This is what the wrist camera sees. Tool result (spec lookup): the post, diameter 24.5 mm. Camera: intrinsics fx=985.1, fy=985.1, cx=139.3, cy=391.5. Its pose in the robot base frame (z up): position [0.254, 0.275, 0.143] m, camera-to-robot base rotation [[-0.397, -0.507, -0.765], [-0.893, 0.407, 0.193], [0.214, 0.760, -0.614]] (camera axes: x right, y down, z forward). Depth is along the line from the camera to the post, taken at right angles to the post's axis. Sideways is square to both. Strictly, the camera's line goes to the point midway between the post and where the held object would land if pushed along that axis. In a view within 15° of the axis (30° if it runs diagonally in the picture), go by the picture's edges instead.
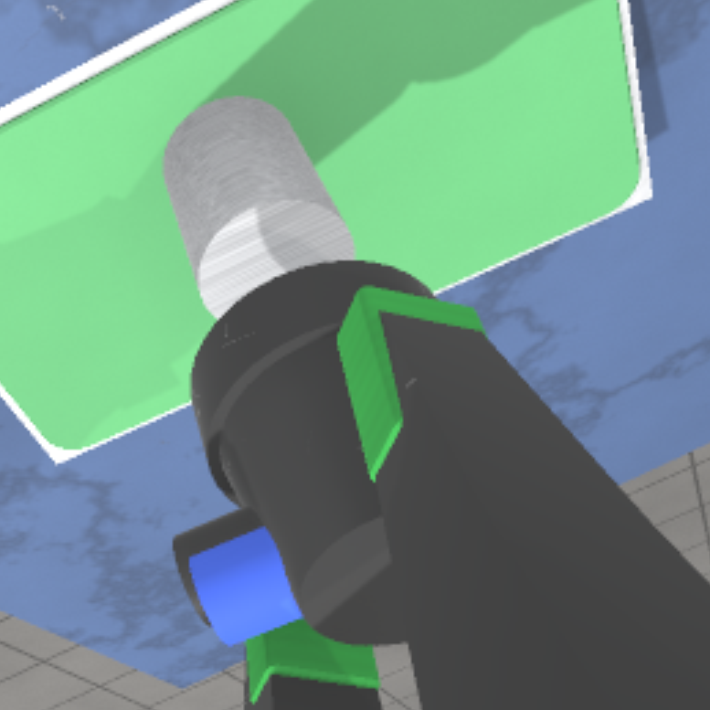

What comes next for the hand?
It's lined up and straight, so guide it straight on.

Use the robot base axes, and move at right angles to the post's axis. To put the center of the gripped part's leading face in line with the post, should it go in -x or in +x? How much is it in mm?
0.0 mm

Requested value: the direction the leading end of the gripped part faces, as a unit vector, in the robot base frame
[-0.18, 0.00, -0.98]

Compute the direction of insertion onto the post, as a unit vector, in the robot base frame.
[-0.18, 0.00, -0.98]

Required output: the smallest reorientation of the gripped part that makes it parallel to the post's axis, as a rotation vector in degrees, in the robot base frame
[0, 0, 0]

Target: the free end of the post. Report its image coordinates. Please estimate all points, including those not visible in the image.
[276, 270]

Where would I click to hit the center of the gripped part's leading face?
[319, 369]

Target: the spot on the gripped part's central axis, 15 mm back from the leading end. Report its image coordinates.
[352, 447]

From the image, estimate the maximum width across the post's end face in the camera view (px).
162

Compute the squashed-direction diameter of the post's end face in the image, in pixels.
126

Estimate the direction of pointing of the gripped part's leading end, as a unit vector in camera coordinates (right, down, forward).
[-0.14, -0.65, 0.74]

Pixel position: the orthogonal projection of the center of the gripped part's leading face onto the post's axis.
[319, 369]

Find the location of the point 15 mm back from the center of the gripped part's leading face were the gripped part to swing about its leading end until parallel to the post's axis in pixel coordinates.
[352, 447]

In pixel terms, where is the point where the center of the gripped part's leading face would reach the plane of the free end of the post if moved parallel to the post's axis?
[276, 270]
